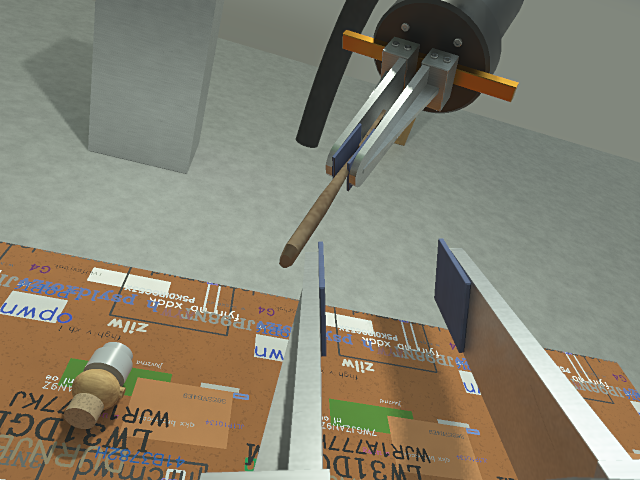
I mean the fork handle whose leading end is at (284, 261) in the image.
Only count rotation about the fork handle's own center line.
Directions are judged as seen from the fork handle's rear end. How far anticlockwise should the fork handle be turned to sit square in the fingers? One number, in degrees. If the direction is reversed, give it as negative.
-16
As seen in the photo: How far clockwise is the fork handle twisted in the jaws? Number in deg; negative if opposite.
16
